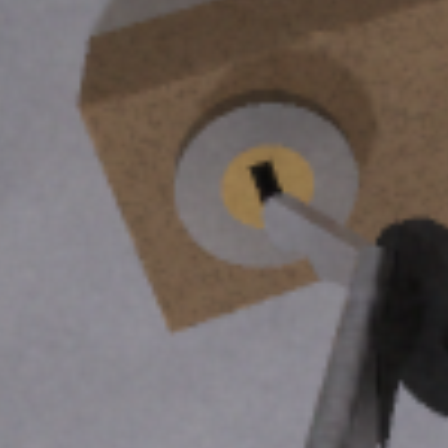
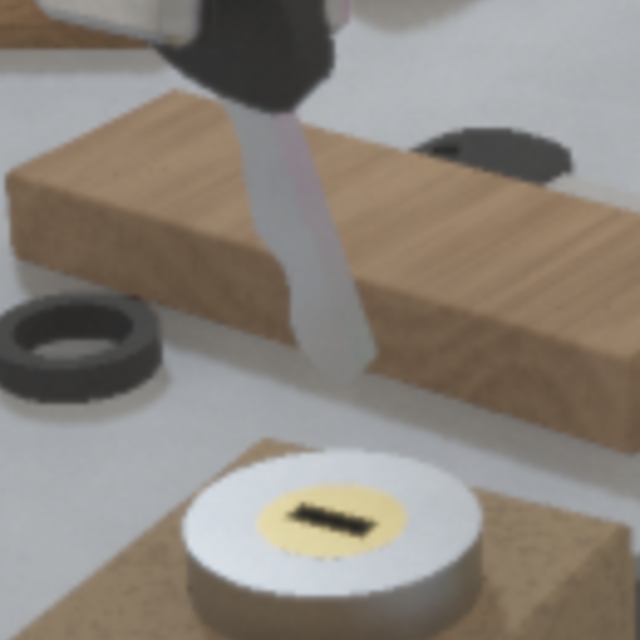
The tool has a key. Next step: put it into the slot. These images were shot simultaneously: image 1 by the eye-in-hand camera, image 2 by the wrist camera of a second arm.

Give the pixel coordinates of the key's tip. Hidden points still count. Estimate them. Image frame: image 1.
[271, 215]

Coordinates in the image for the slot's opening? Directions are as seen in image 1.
[268, 186]

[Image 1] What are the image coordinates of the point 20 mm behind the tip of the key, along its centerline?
[336, 255]

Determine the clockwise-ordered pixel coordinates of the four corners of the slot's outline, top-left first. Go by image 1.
[248, 166], [270, 159], [287, 206], [265, 214]

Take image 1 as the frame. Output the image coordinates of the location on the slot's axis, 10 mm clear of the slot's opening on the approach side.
[272, 212]

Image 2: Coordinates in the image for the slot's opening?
[331, 520]

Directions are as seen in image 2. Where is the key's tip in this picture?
[344, 372]

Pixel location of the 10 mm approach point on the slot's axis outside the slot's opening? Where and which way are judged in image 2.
[326, 423]

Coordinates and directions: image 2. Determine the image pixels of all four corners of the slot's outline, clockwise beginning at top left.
[282, 518], [302, 502], [381, 522], [362, 539]

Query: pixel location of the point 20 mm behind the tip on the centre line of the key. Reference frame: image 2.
[288, 209]

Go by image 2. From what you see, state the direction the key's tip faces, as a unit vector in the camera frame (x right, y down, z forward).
[0.30, 0.69, 0.66]

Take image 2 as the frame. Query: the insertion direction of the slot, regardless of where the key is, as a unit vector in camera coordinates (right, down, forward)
[0.09, 0.89, 0.45]

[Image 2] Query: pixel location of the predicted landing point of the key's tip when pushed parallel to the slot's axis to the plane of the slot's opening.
[351, 526]

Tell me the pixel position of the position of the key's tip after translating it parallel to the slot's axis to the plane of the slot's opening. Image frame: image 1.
[264, 174]

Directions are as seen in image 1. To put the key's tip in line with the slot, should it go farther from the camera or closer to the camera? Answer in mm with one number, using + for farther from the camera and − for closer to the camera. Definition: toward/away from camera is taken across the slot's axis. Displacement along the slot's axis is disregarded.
2.2

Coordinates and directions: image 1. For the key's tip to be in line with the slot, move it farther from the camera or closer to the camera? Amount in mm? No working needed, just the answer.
2.2 mm farther

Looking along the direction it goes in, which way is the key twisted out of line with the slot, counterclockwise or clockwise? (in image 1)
It's twisted 14° clockwise out of line.

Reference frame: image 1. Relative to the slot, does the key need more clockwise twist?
No.

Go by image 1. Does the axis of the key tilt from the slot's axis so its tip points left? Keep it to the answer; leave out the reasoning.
Yes

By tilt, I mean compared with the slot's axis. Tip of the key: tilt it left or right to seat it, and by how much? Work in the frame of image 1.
Right by 21°

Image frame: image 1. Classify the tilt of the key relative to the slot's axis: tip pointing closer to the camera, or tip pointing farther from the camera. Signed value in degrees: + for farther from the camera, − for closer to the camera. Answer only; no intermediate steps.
3

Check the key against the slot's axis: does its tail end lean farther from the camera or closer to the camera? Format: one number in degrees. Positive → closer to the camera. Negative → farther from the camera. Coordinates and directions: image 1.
3

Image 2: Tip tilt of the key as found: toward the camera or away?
As found, the tip is tilted 18° away from the camera.

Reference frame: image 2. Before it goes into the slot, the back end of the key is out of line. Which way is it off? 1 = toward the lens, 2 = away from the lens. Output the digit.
1

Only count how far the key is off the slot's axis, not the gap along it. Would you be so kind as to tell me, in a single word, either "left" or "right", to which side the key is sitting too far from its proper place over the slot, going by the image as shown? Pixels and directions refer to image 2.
right

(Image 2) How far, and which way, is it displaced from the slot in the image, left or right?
1.8 mm right
